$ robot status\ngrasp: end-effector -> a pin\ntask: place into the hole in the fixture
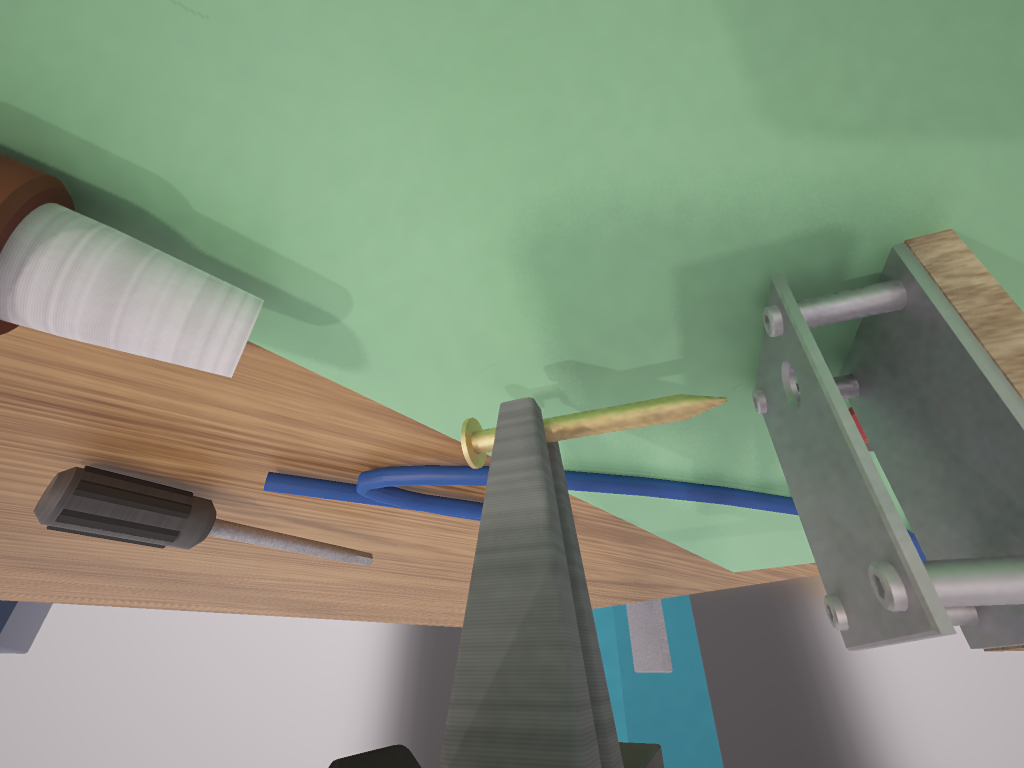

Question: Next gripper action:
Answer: It's lined up and straight, so slide it straight in.
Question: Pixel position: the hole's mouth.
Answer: [790, 385]
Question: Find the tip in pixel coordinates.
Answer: [726, 399]
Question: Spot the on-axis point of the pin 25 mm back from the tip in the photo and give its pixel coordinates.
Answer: [590, 422]
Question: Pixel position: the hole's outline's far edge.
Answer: [785, 386]
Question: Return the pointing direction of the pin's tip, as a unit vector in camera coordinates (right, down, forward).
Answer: [0.93, -0.20, -0.30]
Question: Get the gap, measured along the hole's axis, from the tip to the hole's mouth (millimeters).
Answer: 10.5
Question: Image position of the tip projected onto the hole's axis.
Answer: [725, 396]
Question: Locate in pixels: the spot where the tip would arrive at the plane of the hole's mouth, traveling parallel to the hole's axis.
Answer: [791, 388]
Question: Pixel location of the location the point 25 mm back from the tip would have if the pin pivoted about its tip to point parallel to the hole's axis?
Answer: [590, 422]
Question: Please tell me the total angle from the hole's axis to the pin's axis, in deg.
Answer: 0
